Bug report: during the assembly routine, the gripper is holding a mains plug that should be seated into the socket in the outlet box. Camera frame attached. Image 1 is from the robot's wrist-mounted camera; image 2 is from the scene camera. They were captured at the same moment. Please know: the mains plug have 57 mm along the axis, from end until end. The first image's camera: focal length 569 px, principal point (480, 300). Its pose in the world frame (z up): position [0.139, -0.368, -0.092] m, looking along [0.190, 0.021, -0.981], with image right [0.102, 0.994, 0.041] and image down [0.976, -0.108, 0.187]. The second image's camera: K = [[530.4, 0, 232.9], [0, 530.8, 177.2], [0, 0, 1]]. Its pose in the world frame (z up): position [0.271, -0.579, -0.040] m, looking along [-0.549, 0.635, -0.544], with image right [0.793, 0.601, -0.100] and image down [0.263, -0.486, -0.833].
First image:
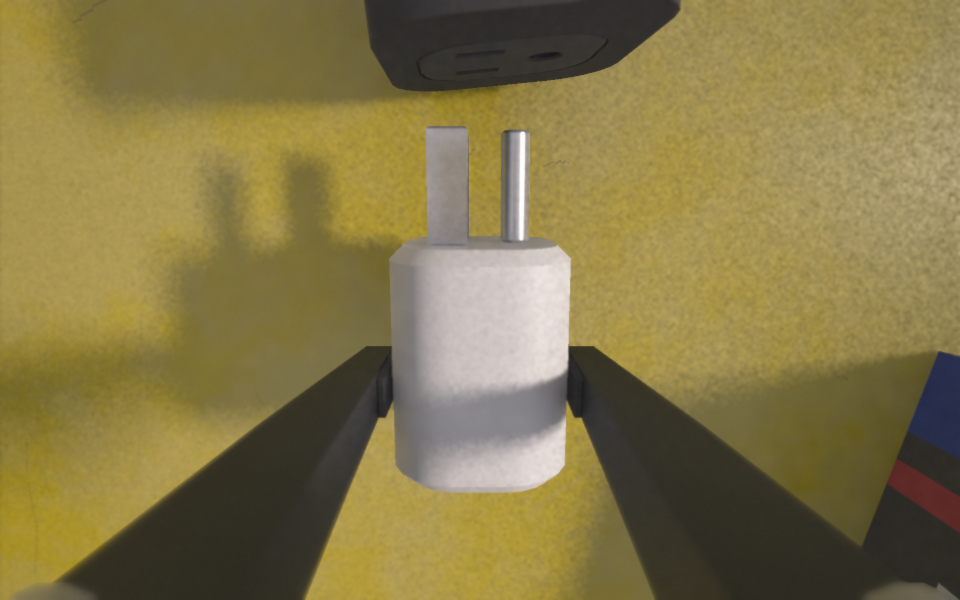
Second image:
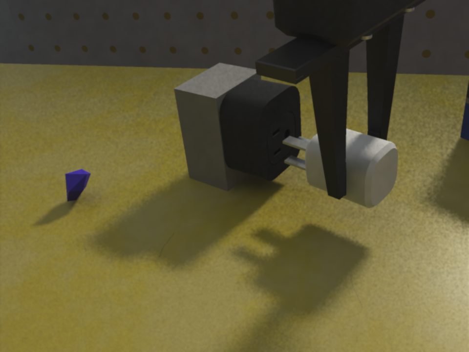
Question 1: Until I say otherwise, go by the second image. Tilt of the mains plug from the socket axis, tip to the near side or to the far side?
Far side

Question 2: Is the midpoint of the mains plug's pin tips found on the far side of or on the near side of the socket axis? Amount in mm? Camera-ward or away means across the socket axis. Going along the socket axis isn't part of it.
6 mm to the near side

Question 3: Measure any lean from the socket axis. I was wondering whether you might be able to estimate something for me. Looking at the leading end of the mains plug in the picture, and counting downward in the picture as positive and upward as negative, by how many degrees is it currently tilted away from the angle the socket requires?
-3°

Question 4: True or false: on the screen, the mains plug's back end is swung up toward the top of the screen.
False
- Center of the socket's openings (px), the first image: (509, 60)
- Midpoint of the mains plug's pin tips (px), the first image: (480, 130)
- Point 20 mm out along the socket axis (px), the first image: (520, 184)
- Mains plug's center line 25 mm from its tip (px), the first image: (480, 280)
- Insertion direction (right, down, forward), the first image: [-0.10, -0.98, -0.19]
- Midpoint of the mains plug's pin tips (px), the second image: (292, 145)
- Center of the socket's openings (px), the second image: (281, 138)
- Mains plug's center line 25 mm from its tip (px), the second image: (329, 158)
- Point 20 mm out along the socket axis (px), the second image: (312, 146)
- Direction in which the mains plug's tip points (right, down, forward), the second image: [-0.73, -0.31, 0.61]
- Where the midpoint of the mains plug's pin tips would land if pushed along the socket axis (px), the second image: (276, 140)
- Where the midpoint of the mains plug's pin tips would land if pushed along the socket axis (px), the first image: (473, 62)

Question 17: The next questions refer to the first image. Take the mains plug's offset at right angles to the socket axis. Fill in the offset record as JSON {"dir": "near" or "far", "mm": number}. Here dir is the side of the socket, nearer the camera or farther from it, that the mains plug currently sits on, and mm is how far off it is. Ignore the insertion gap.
{"dir": "near", "mm": 2}

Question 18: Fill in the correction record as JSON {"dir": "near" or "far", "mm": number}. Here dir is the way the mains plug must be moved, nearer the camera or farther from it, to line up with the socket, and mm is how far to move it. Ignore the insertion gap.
{"dir": "far", "mm": 2}
